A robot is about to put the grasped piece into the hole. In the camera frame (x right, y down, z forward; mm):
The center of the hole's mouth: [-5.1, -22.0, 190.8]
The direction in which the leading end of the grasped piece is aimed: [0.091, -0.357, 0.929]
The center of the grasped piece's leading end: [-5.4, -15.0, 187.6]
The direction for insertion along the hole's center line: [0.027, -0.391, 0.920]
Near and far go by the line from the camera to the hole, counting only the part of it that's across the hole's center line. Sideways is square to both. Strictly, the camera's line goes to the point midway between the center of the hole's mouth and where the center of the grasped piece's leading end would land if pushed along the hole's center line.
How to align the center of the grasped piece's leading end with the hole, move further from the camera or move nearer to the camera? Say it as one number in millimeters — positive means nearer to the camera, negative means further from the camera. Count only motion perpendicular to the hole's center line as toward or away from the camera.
5

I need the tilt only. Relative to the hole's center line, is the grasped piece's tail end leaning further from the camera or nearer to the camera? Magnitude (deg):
1 degree nearer

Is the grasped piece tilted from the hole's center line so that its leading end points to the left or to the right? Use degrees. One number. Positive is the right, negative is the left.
4
